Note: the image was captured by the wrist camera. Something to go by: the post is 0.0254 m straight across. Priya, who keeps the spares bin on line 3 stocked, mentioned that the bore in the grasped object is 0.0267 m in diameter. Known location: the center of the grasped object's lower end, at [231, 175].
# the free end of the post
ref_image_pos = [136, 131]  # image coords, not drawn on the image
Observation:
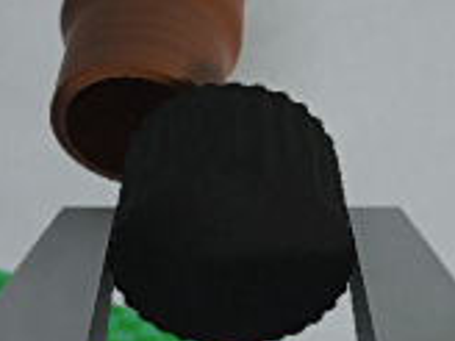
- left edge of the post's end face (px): [52, 121]
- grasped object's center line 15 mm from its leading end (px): [231, 244]
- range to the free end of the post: 11.2 cm
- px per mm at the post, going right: 6.9
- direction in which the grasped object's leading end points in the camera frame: [0.00, -0.68, 0.73]
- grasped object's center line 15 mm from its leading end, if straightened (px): [227, 258]
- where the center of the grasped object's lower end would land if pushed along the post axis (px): [232, 152]

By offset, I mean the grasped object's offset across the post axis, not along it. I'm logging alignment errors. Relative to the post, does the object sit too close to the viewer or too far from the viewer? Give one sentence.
It sits too far from the viewer.

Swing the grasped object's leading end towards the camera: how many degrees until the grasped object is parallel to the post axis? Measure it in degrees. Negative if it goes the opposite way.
11

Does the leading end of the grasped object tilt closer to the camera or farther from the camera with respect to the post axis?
farther
